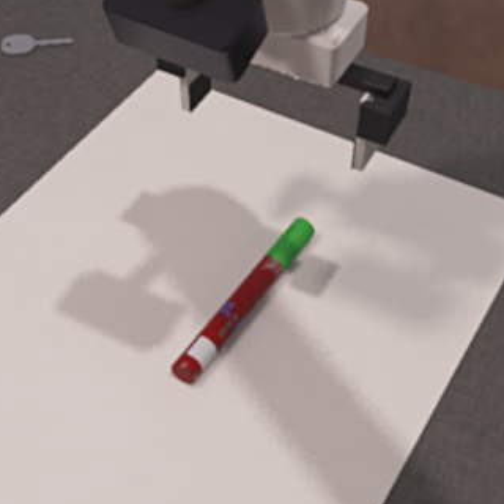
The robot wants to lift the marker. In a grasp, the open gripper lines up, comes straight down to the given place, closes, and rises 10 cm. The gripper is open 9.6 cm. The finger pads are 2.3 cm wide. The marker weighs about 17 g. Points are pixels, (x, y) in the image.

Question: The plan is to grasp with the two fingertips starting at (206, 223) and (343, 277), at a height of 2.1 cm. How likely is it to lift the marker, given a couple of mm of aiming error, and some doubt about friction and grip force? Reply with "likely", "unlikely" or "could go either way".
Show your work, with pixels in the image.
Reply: Way in: clear.
Between the pads: nothing. They close 0.4 cm short of it.
Answer: unlikely
